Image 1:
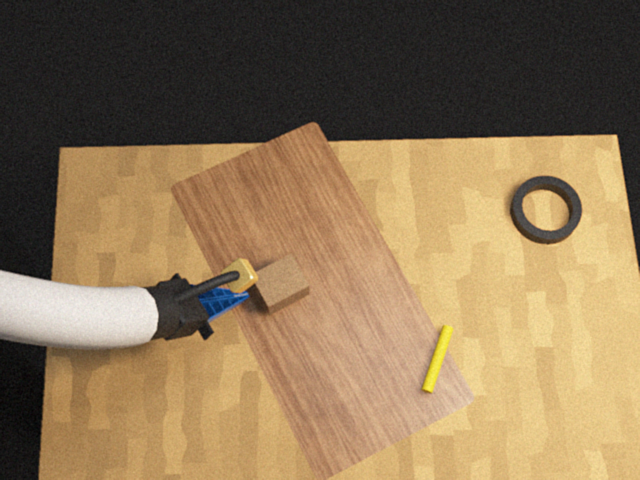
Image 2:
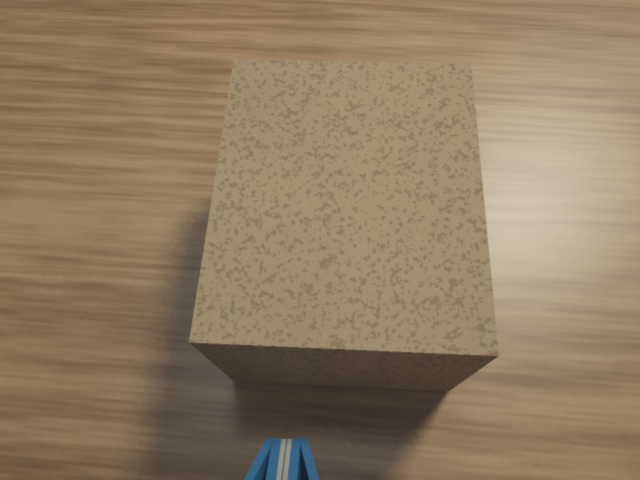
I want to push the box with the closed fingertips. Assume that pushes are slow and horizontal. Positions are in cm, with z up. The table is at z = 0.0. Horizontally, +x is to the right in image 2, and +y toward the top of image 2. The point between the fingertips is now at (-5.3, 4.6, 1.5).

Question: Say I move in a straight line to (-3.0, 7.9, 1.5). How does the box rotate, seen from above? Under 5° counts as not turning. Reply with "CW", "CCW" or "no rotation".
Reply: CCW
